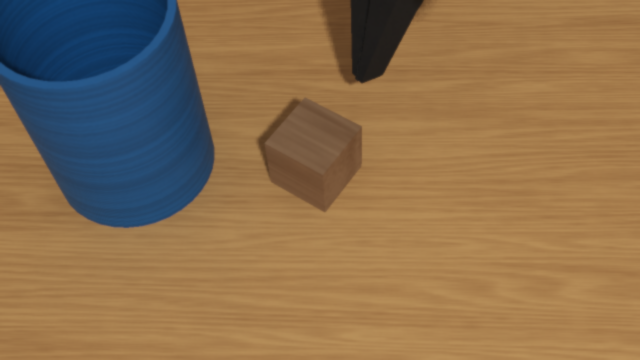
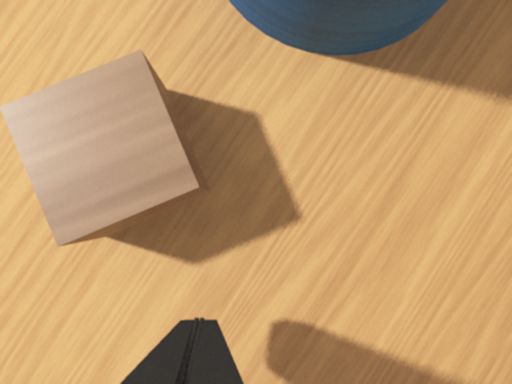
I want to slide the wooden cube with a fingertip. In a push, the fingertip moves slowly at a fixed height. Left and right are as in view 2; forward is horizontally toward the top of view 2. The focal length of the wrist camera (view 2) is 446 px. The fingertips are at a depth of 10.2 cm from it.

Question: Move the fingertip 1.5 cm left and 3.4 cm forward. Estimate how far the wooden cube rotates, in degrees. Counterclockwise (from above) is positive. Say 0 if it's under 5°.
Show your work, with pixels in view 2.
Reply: The push goes from (199, 345) to (134, 197).
In view 2, it goes mostly up.
The center of mass is at (120, 155). Projected to the push's height, it's at (110, 151).
The push's line passes through the center of mass.
Pushing up, through the center of mass, slides it with almost no turn.
Answer: 0
